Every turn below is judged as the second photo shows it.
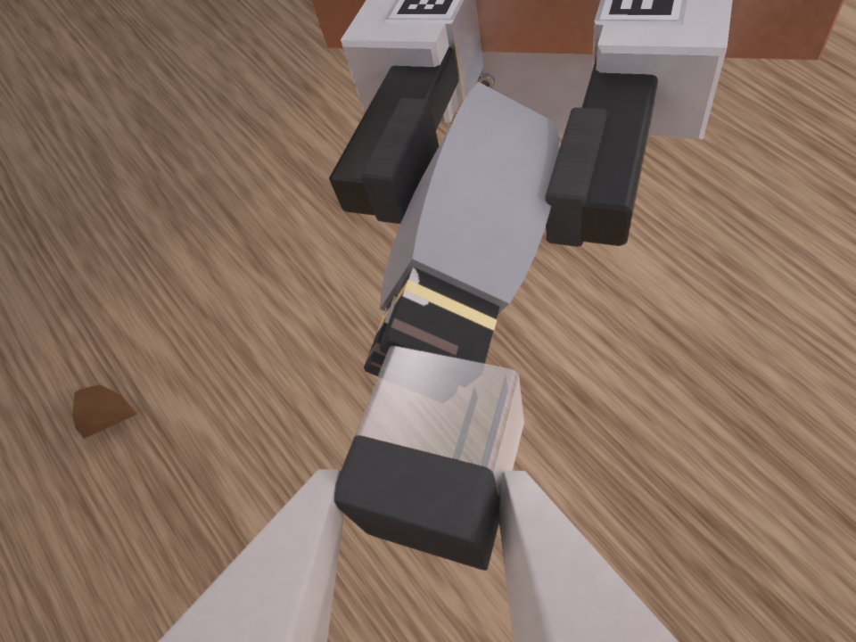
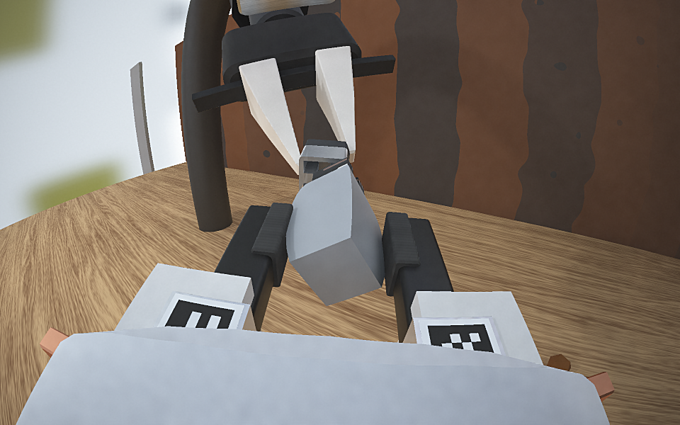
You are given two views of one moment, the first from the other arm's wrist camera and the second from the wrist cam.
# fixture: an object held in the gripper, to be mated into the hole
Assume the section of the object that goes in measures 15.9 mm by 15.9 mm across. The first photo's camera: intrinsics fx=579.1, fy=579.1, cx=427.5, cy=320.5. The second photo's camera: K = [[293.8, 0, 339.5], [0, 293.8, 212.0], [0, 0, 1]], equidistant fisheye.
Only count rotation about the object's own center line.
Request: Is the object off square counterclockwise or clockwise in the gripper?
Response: counterclockwise
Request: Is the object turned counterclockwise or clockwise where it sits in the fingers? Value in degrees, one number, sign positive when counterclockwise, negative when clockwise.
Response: 31
